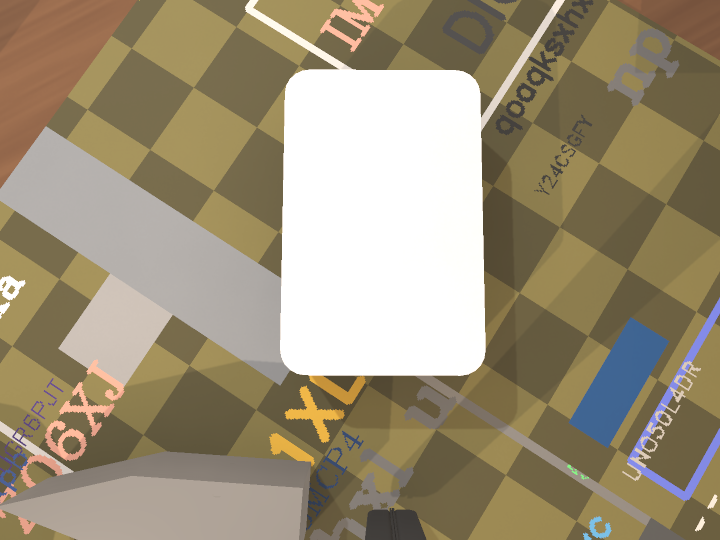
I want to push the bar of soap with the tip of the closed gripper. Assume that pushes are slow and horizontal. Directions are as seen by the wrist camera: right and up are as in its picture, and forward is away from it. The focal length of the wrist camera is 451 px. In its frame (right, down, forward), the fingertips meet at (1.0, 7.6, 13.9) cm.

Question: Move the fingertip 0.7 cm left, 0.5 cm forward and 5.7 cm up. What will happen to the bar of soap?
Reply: It slides along with almost no turn.
